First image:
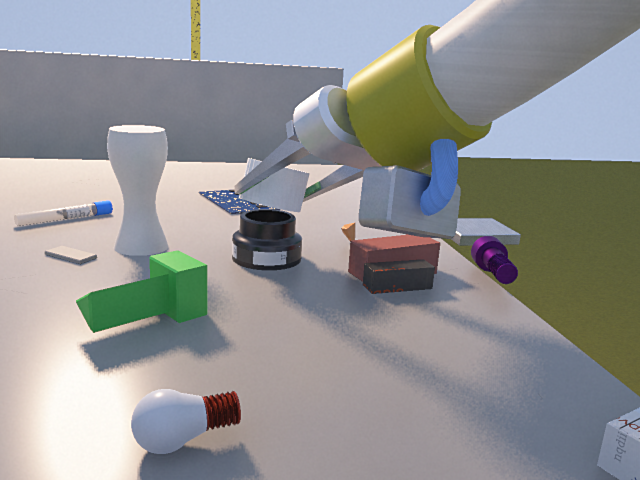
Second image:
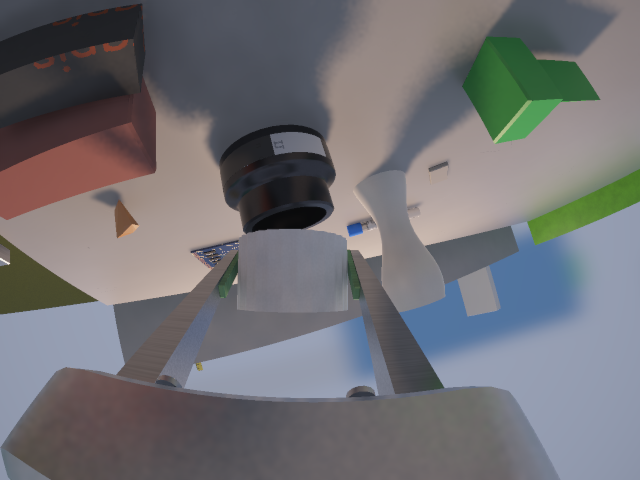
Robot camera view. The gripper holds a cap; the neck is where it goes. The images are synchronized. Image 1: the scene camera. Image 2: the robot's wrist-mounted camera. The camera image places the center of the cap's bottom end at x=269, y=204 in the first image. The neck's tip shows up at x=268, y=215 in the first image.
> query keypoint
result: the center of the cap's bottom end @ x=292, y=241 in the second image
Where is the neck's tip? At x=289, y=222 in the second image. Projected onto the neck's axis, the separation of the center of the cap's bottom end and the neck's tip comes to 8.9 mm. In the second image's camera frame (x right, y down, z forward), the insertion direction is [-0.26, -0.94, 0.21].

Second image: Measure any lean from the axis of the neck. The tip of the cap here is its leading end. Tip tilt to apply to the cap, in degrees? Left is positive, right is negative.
+15°
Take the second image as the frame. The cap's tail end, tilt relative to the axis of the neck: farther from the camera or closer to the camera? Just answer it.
Farther
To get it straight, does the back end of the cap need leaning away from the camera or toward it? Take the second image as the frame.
Toward the camera
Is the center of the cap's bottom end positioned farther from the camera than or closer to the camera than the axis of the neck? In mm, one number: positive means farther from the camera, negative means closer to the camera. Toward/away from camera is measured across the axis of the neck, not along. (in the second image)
-0.9
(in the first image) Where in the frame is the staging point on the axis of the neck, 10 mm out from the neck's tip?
x=268, y=202
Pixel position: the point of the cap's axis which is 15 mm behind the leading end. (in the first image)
x=274, y=184
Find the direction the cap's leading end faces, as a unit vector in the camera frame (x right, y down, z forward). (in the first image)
[-0.24, 0.96, 0.11]
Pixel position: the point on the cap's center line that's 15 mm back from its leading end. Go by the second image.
x=292, y=275
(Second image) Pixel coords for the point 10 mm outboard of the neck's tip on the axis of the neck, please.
x=295, y=243
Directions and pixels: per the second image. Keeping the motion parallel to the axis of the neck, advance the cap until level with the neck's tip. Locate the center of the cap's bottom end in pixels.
x=288, y=222
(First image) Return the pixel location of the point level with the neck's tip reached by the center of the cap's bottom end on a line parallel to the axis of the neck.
x=269, y=216
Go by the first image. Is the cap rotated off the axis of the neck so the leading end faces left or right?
Left
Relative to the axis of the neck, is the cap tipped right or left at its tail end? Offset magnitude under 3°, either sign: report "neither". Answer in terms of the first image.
Right
